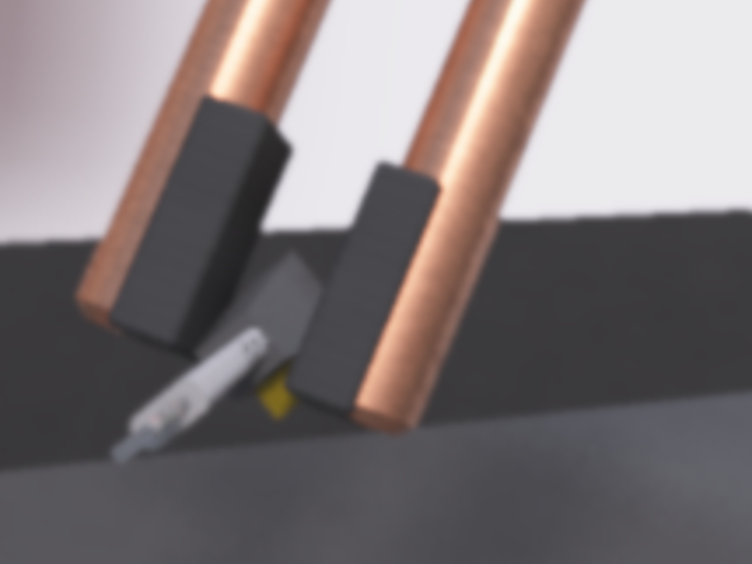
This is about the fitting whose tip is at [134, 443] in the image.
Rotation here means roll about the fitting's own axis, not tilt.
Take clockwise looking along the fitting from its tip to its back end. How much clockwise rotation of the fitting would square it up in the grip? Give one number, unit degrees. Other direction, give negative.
-31

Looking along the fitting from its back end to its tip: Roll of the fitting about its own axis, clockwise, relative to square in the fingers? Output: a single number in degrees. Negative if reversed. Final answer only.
-31
